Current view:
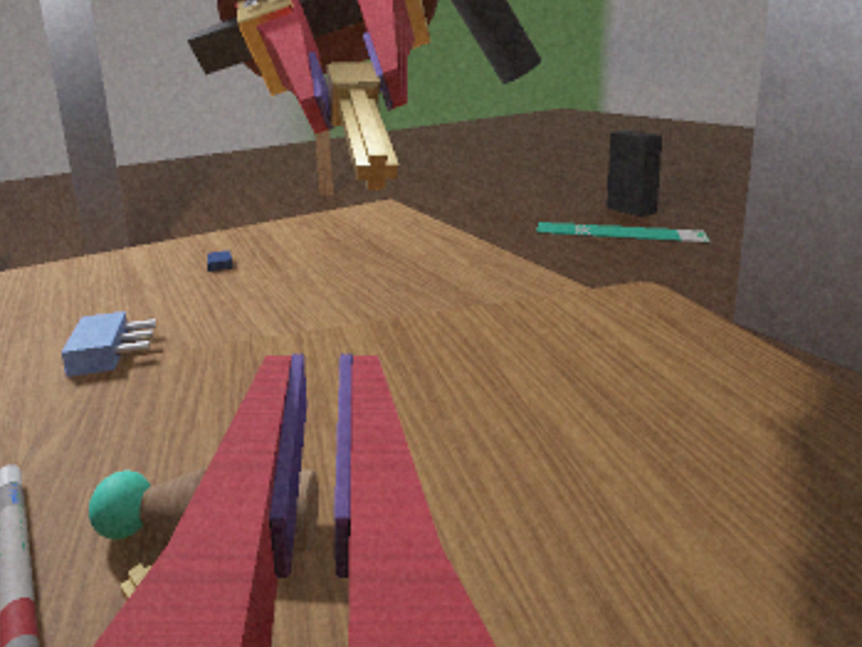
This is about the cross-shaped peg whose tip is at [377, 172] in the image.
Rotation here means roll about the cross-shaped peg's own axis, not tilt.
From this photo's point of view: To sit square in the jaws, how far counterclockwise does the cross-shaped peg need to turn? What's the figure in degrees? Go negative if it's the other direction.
19
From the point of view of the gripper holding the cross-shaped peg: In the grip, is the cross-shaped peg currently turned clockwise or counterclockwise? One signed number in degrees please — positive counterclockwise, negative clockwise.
19
